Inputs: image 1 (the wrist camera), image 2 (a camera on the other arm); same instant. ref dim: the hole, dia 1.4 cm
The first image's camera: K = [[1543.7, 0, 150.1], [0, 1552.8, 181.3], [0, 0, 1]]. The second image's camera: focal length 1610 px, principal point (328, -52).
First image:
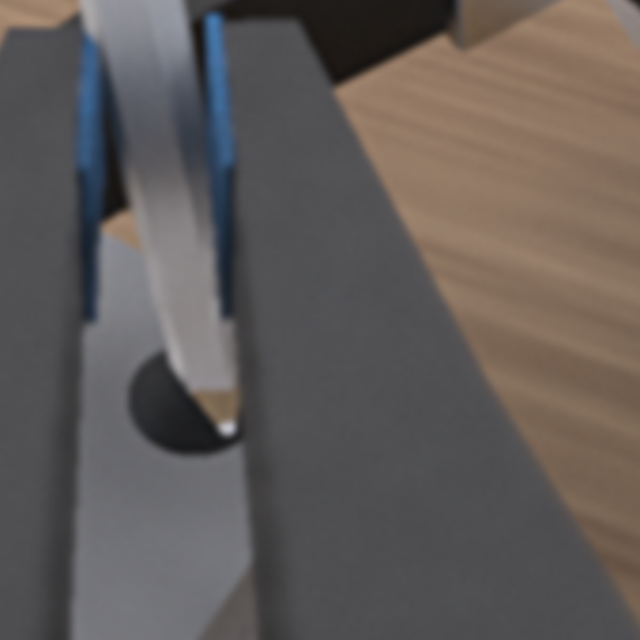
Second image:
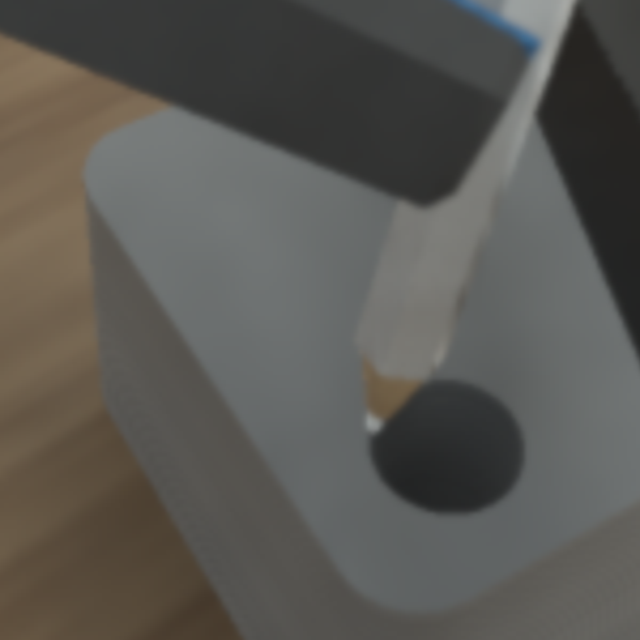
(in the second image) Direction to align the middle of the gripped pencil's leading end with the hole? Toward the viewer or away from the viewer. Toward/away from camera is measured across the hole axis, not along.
Away
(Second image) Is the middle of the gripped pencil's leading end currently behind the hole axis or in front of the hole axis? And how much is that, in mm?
1.5 mm in front
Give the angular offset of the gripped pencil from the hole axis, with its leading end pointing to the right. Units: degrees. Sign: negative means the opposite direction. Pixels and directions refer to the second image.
-9
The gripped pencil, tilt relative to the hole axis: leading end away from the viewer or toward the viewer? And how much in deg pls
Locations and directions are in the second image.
7° toward
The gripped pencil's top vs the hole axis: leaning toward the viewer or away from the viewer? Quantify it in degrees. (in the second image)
7° away
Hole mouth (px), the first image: (194, 398)
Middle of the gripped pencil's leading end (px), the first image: (228, 432)
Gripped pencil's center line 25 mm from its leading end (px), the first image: (187, 251)
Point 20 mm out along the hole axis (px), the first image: (195, 277)
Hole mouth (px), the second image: (446, 444)
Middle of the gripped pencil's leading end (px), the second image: (372, 428)
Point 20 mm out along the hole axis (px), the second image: (467, 298)
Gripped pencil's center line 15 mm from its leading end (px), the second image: (413, 307)
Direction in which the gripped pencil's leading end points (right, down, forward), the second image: [-0.21, 0.82, 0.53]
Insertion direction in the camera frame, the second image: [-0.04, 0.78, 0.62]
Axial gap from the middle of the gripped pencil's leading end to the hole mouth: 2.9 mm
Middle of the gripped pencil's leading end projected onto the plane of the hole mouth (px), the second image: (371, 448)
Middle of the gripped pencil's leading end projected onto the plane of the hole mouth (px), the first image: (227, 447)
